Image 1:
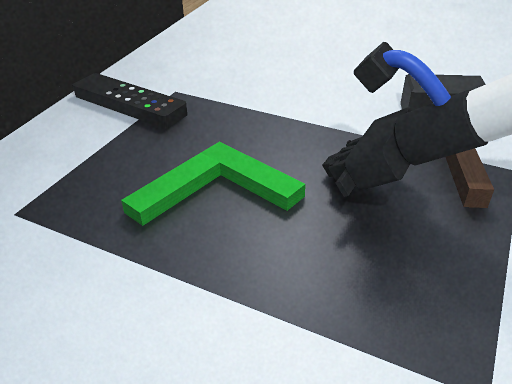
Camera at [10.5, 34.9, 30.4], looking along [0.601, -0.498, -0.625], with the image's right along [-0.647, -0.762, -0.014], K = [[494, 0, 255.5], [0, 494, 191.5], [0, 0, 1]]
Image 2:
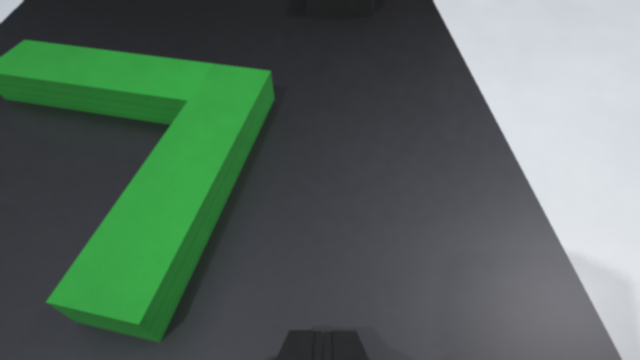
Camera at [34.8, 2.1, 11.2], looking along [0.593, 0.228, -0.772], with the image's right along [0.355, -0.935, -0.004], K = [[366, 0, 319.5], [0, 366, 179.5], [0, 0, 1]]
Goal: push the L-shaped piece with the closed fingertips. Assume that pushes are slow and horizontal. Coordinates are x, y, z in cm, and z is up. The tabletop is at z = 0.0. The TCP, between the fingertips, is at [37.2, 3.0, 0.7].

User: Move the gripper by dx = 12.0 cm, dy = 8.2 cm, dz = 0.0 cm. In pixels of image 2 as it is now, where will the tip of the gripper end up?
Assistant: [255, 58]

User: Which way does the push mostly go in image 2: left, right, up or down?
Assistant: up

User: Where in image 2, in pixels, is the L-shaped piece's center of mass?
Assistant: [147, 124]

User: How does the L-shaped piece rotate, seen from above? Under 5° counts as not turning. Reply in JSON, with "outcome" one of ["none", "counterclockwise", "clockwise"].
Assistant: {"outcome": "counterclockwise"}

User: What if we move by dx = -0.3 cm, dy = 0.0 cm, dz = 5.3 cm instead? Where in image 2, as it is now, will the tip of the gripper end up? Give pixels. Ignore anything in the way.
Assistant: [316, 281]

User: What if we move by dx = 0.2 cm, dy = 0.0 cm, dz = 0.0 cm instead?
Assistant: [326, 349]
